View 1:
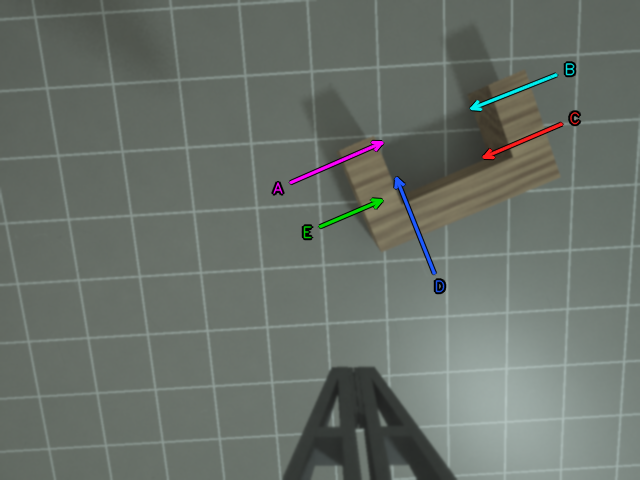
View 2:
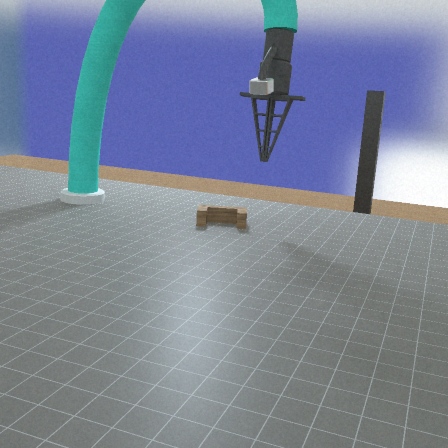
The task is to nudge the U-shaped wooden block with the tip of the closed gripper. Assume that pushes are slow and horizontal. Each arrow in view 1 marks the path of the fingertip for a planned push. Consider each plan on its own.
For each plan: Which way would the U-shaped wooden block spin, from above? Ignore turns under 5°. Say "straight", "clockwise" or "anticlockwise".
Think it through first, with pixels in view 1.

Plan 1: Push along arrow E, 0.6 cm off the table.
Center of mass: (446, 175)
Path: (320, 226) to (381, 200)
The line of the push goes through the center of mass.
That leaves almost no lever to turn it.
Answer: straight

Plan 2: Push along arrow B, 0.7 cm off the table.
Center of mass: (446, 175)
Path: (556, 74) to (471, 108)
Looking along the push, its line passes 2.6 cm right of the center of mass.
Pushing on the right turns it counterclockwise.
Answer: anticlockwise
